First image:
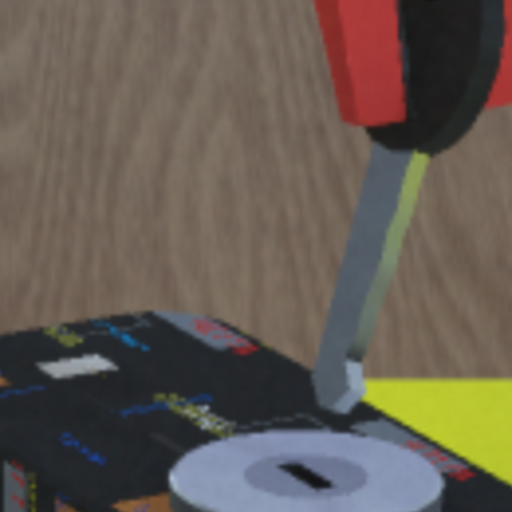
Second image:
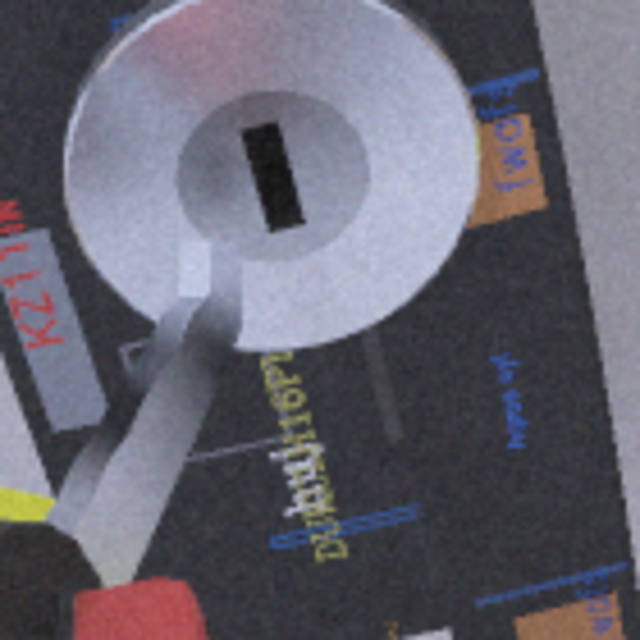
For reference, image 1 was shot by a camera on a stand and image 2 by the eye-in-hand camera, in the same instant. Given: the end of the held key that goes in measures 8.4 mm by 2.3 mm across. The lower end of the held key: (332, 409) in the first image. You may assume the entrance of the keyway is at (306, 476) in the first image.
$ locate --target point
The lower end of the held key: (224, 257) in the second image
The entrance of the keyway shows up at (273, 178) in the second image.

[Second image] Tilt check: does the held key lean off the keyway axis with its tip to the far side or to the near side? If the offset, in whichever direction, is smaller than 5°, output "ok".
Near side
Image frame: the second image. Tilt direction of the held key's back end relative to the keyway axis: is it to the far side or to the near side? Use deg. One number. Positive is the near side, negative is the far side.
-10
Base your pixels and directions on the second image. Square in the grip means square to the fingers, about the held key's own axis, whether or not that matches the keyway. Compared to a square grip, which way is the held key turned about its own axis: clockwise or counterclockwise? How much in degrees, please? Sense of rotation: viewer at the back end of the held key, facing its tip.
1° counterclockwise
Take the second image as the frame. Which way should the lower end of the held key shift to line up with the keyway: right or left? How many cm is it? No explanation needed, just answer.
0.40 cm right
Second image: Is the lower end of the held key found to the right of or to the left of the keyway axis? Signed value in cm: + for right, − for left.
-0.40
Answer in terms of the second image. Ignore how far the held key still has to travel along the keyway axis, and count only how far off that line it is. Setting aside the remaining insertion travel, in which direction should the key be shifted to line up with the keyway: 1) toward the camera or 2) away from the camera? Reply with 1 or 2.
1
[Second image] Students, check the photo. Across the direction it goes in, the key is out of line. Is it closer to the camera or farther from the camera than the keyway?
Farther
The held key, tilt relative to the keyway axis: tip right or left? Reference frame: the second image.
Right
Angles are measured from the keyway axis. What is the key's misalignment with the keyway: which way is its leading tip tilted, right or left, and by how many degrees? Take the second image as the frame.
Right, 19 degrees
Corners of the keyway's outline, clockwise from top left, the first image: (275, 466), (297, 462), (337, 486), (316, 490)
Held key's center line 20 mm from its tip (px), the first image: (377, 241)
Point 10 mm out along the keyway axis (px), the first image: (308, 394)
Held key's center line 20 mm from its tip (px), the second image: (133, 454)
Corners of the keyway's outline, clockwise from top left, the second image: (239, 130), (278, 120), (306, 224), (268, 233)
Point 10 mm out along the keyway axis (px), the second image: (280, 243)
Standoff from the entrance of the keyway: 0.68 cm
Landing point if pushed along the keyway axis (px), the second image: (221, 212)
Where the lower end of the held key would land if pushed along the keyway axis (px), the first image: (331, 465)
